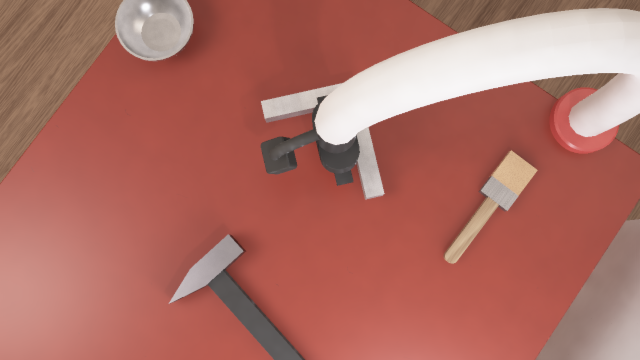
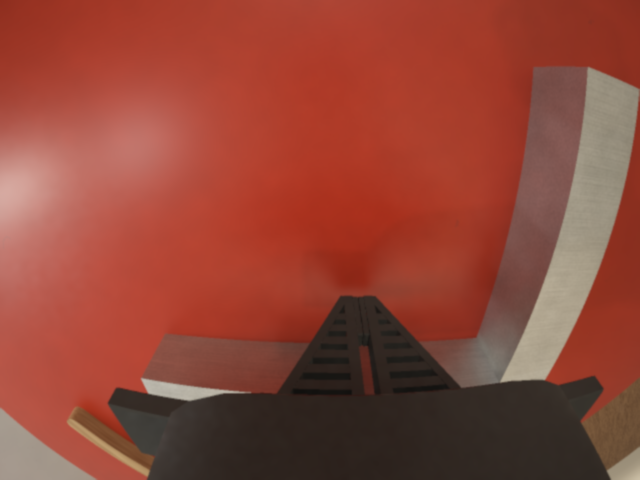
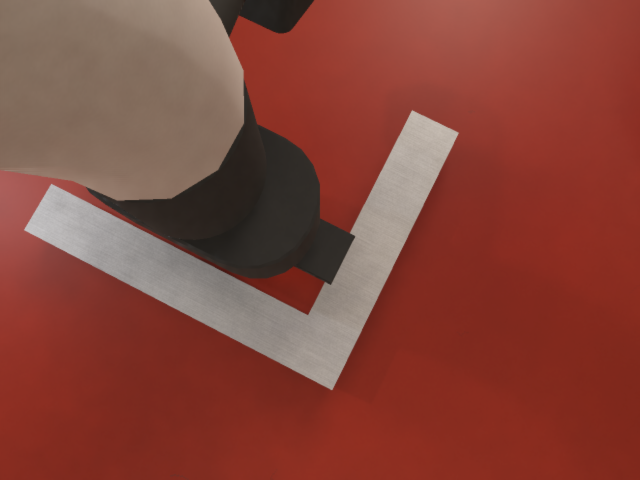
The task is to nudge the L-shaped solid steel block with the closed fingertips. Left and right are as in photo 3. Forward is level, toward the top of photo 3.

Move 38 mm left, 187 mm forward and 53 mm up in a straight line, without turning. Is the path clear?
Yes.
